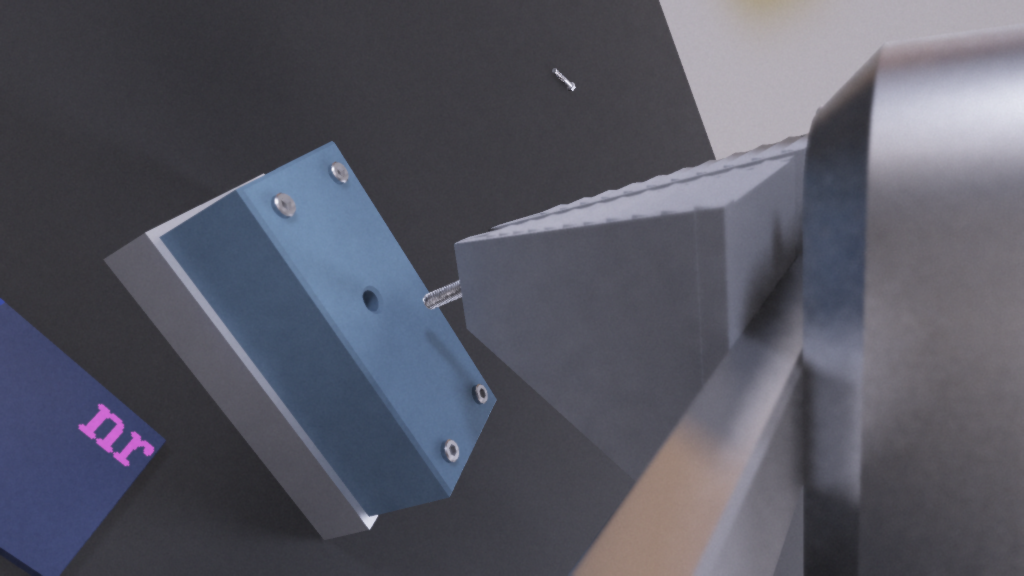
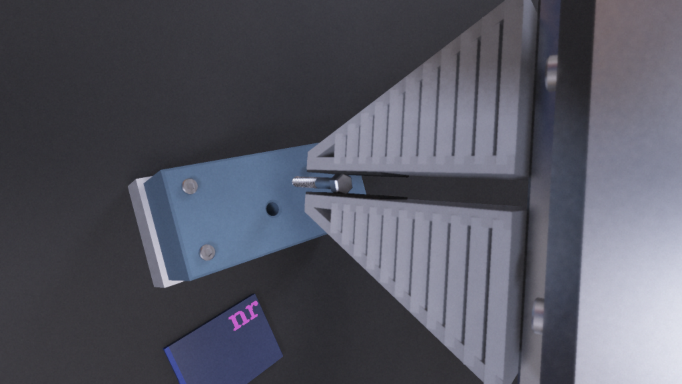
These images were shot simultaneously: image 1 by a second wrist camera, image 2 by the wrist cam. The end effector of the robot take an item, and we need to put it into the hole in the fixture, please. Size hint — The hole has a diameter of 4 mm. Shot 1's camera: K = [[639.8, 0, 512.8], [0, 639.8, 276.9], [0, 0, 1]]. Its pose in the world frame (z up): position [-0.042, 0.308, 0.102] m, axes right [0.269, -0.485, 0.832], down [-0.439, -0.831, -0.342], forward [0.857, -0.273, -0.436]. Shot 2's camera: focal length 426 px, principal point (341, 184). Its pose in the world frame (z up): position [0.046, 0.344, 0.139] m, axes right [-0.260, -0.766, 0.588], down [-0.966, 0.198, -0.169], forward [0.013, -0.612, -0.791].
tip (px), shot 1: (429, 301)
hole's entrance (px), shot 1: (373, 299)
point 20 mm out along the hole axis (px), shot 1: (464, 259)
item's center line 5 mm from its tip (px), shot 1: (447, 293)
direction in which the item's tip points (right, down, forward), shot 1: [-0.73, 0.31, 0.61]
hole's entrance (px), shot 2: (273, 208)
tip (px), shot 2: (296, 181)
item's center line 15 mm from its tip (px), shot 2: (325, 183)
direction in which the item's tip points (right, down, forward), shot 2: [-0.57, -0.03, 0.82]
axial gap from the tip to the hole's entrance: 6 mm
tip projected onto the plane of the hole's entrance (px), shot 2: (286, 185)
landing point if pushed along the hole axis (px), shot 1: (405, 312)
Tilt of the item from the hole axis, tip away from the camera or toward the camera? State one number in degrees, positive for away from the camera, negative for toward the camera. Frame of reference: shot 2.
4
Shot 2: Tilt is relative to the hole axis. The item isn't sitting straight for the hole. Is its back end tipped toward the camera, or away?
Toward
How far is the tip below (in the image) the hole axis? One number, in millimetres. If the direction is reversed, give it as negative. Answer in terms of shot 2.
-5
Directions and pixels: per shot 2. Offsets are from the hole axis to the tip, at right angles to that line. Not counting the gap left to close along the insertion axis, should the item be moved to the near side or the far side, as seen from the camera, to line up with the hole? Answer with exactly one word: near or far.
near
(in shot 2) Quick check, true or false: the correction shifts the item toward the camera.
True
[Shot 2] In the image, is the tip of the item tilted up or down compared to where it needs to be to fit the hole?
up
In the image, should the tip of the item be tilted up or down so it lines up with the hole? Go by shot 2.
down
